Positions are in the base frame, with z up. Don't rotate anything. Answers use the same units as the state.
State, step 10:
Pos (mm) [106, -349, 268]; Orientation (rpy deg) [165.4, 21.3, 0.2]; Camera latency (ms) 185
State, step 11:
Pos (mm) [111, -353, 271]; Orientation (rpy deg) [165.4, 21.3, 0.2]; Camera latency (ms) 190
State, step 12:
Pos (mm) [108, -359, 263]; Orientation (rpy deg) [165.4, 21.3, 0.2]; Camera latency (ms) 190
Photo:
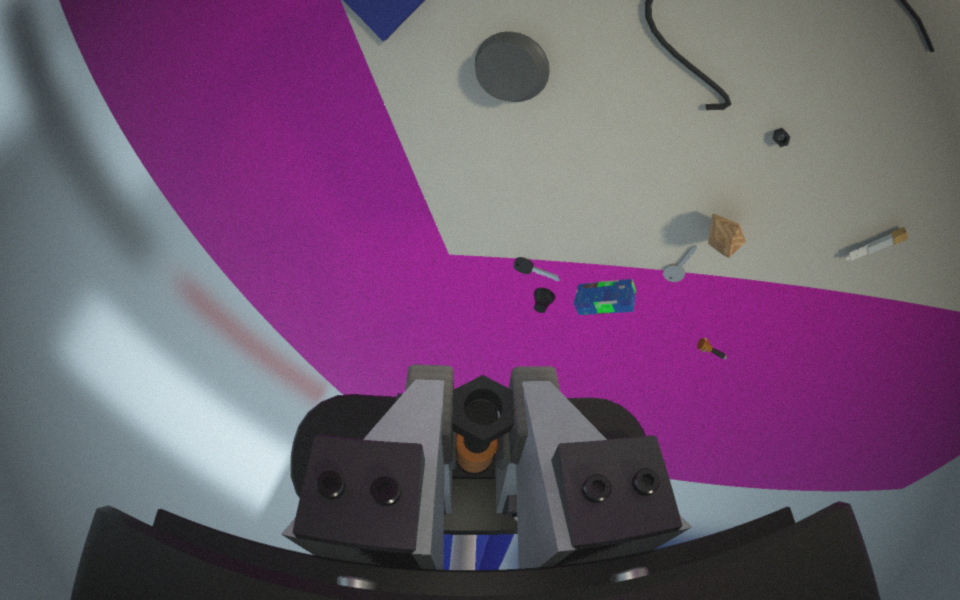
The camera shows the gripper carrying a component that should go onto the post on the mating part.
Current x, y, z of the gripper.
[108, -359, 263]
